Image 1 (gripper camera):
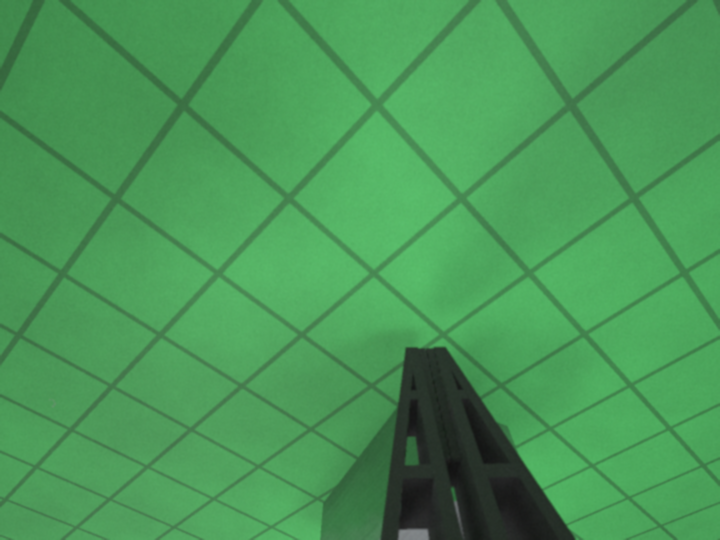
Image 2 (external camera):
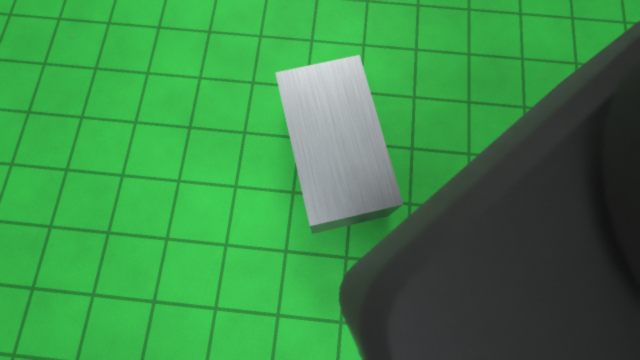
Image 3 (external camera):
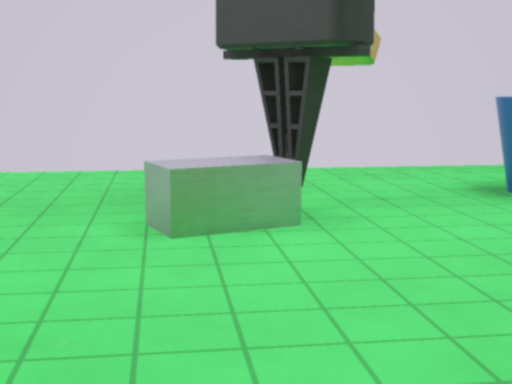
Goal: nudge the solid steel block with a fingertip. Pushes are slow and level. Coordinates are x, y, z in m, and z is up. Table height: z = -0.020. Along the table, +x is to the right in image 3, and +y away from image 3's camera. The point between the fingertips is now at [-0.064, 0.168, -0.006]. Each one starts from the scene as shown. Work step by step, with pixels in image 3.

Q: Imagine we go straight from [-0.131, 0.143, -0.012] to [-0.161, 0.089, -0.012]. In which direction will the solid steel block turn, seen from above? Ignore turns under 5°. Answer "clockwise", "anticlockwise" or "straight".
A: Center of mass: [222, 193]
Path: [186, 200] to [122, 217]
Looking along the push, its line passes 0.038 m right of the center of mass.
Pushing on the right turns it counterclockwise.
Answer: anticlockwise

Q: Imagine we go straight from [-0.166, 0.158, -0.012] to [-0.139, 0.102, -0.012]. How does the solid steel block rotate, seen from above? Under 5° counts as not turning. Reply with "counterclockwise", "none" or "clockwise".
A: Center of mass: [222, 193]
Path: [135, 197] to [164, 213]
Looking along the push, its line passes 0.033 m right of the center of mass.
Pushing on the right turns it counterclockwise.
Answer: counterclockwise

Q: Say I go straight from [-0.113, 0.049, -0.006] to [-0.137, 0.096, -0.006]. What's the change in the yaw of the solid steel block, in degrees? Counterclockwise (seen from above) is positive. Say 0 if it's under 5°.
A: Center of mass: [222, 193]
Path: [203, 221] to [166, 204]
Looking along the push, its line passes 0.033 m left of the center of mass.
Pushing on the left turns it clockwise.
Answer: -35

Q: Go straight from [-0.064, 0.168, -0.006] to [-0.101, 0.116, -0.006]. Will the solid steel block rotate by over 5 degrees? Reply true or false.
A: Center of mass: [222, 193]
Path: [291, 187] to [232, 199]
The line of the push goes through the center of mass.
That leaves almost no lever to turn it.
Answer: false
